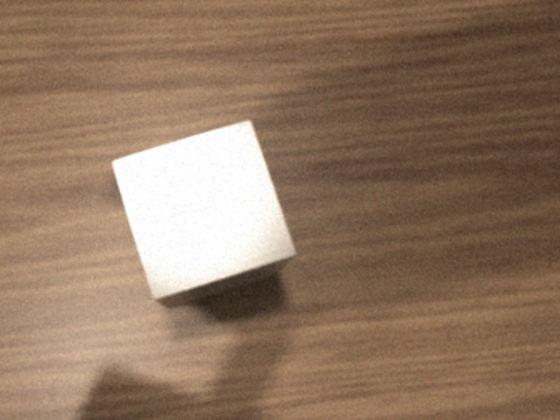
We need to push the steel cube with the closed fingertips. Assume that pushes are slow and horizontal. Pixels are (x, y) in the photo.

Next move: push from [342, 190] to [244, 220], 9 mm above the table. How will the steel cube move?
It slides along with almost no turn.

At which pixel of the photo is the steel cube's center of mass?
[205, 223]

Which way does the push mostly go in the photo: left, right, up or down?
left
